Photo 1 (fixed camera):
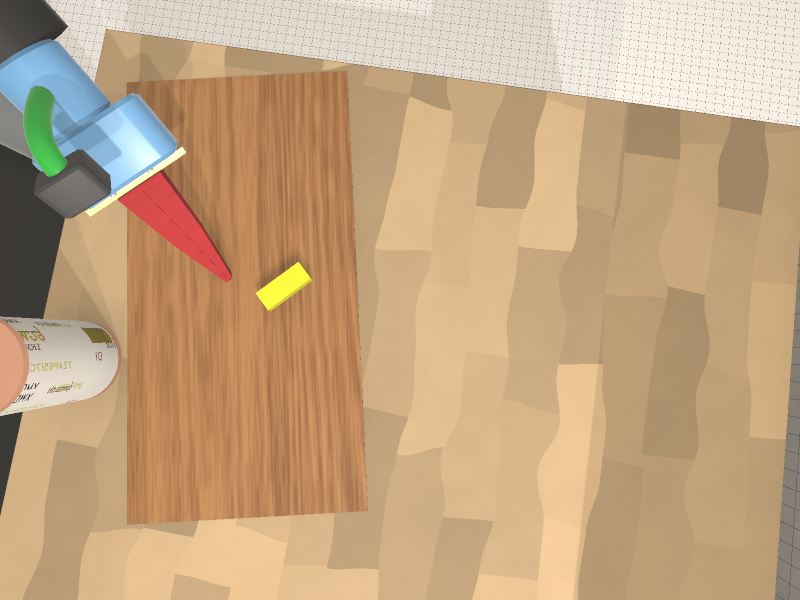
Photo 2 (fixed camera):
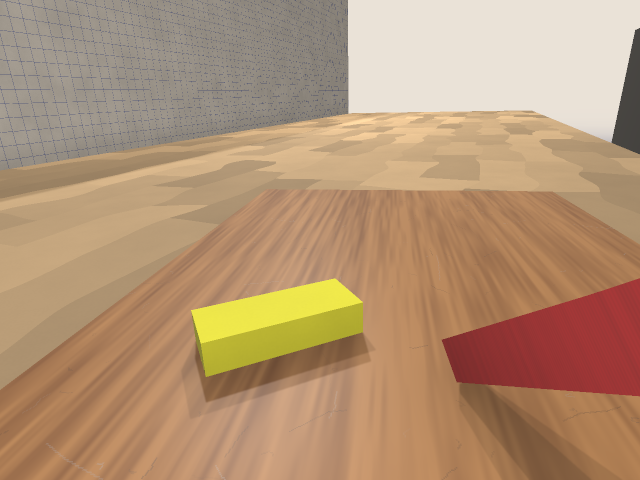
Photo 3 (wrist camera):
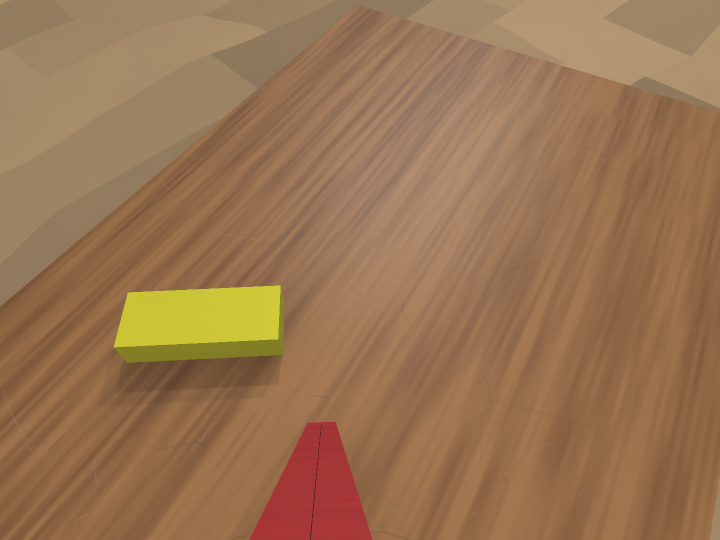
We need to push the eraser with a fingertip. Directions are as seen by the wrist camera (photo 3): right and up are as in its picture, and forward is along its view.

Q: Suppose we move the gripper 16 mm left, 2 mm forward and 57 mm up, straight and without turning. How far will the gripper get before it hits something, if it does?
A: All the way

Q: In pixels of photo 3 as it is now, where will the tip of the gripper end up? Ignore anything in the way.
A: (268, 237)

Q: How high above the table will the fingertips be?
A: 36 mm

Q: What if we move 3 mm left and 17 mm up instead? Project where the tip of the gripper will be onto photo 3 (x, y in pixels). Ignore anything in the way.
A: (310, 375)

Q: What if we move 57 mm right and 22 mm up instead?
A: (521, 359)
